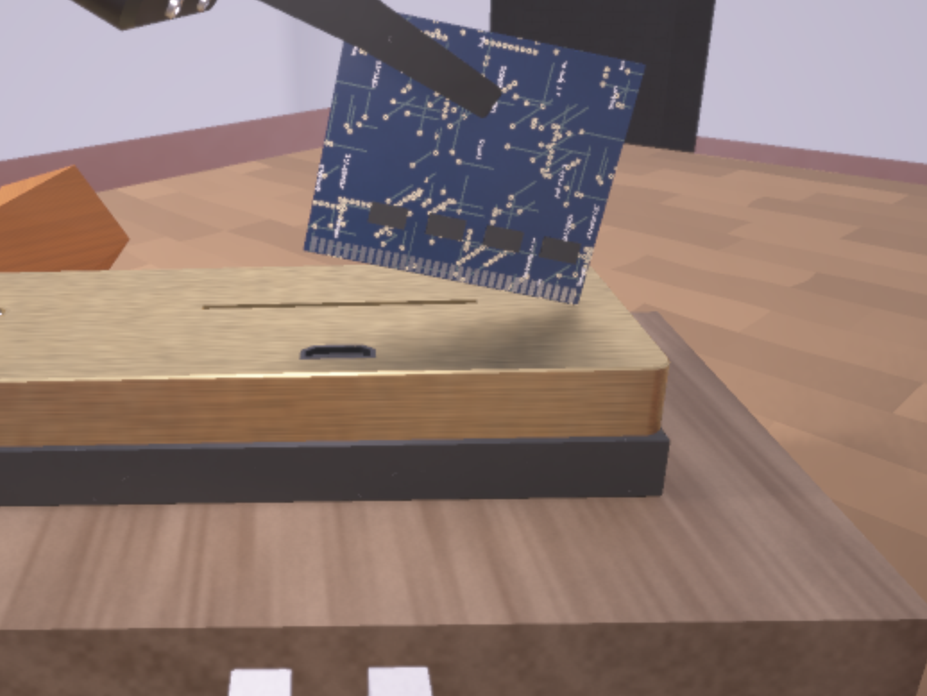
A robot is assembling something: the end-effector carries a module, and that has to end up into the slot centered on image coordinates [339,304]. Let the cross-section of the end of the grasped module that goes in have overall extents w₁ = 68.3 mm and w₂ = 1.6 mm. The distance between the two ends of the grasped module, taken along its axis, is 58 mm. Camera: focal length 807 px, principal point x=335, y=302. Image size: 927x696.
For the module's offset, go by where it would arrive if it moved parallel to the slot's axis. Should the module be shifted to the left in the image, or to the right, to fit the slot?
It should be shifted to the left.

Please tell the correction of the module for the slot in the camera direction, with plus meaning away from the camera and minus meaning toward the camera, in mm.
+3 mm

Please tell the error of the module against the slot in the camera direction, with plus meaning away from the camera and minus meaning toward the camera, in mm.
-3 mm

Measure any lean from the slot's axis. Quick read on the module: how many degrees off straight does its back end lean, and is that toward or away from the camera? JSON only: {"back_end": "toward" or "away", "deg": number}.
{"back_end": "away", "deg": 9}

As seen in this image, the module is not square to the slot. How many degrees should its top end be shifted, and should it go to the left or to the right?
12 degrees, to the left

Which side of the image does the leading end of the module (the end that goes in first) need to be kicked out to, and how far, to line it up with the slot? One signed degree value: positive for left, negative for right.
-12°
